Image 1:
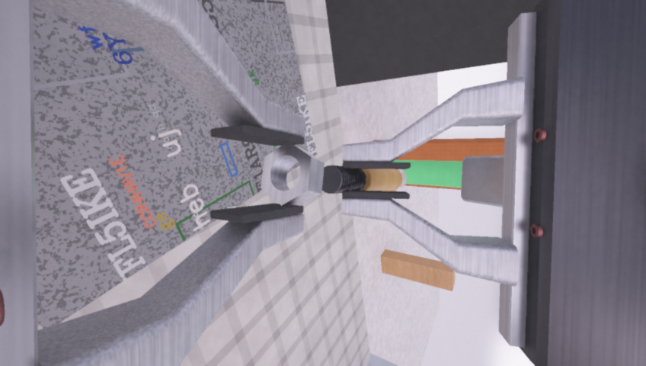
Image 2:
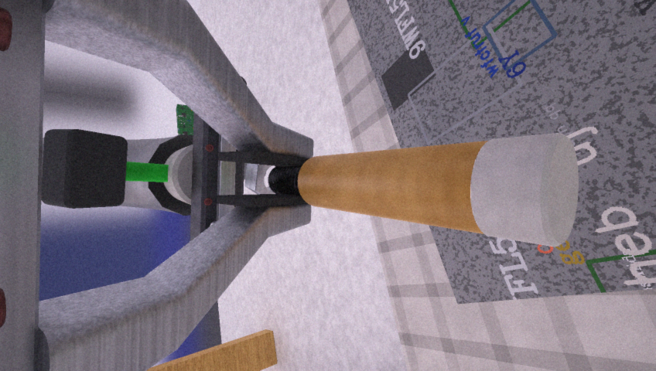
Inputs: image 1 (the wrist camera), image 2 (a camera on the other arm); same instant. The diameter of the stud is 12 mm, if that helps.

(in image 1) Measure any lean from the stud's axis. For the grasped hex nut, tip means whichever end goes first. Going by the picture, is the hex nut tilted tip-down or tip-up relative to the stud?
tip-down
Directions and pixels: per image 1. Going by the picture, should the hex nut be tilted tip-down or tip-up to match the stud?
tip-up
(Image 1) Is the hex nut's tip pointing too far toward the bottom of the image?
Yes
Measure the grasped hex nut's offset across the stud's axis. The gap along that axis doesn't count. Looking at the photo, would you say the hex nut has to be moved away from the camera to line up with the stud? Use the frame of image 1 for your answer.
No
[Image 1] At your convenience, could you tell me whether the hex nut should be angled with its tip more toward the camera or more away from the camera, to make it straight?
Toward
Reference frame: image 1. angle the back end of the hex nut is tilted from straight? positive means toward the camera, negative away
+5°
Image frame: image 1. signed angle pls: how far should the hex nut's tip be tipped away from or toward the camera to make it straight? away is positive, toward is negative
-5°
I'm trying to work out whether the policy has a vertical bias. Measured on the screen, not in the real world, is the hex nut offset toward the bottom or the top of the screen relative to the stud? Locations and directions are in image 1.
Top
